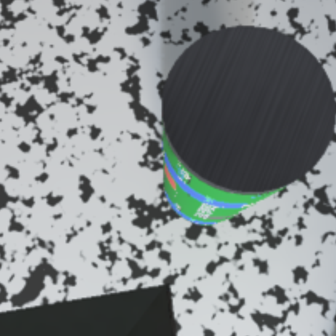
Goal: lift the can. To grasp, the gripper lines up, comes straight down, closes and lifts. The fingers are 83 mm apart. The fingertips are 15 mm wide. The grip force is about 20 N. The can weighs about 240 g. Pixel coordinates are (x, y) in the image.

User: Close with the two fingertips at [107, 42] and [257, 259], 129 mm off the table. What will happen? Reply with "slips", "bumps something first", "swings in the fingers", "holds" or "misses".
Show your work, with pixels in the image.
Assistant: Way in: clear.
The fingers overlap it by 5 mm from their tips.
They meet a corner or a slope.
That's too steep for friction to hold.
Answer: slips
